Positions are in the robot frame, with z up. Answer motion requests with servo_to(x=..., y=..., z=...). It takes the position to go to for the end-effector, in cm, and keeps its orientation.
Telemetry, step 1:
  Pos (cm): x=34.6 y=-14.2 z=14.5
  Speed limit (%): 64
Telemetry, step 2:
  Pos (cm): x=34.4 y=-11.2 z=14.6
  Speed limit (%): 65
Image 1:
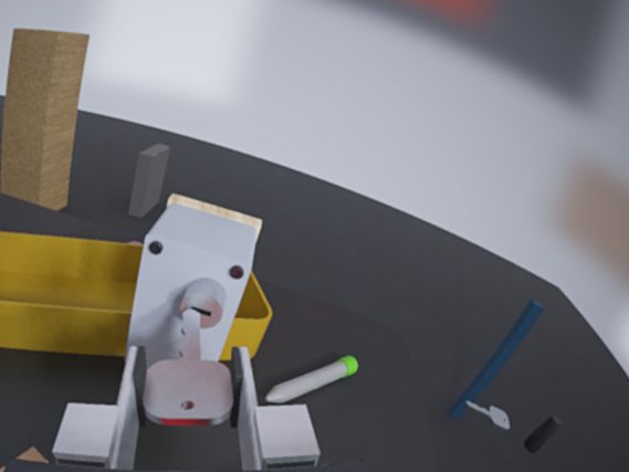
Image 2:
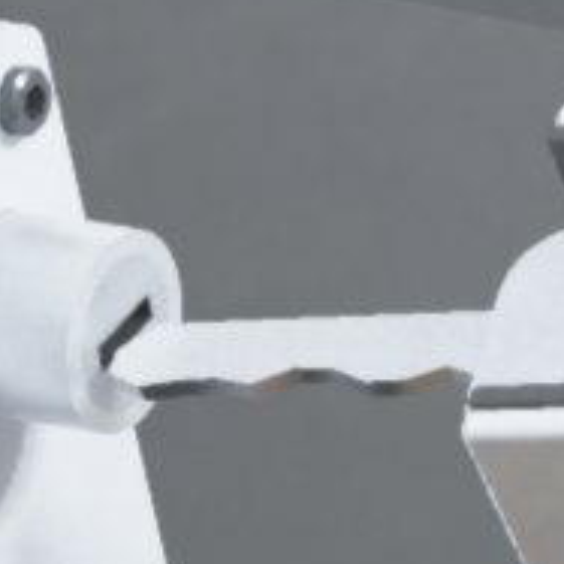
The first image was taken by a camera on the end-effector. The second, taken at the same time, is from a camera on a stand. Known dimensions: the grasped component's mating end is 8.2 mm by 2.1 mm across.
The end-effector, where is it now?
x=34.4 y=-11.2 z=14.6
